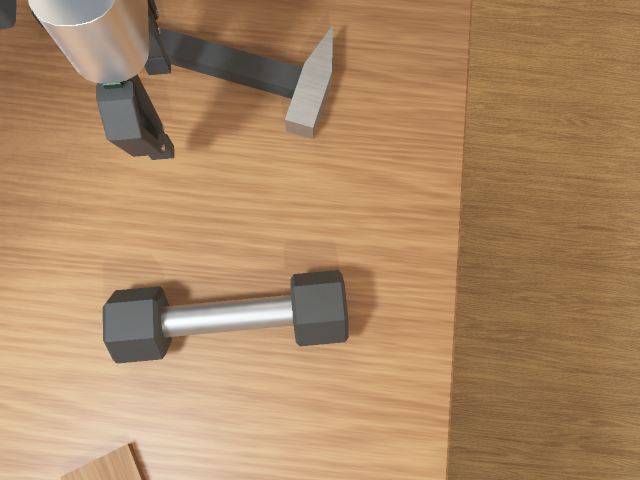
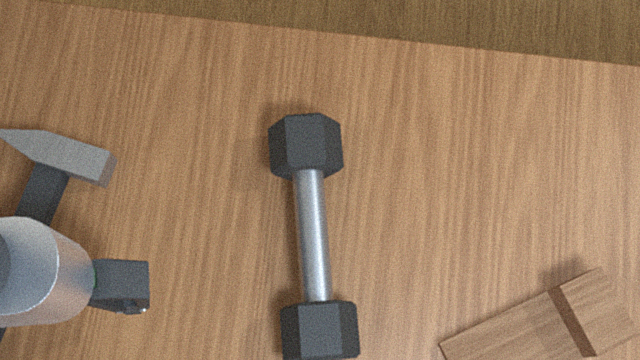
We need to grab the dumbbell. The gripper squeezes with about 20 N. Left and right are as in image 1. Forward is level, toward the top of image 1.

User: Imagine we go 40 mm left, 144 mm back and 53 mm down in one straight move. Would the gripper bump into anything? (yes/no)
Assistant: yes
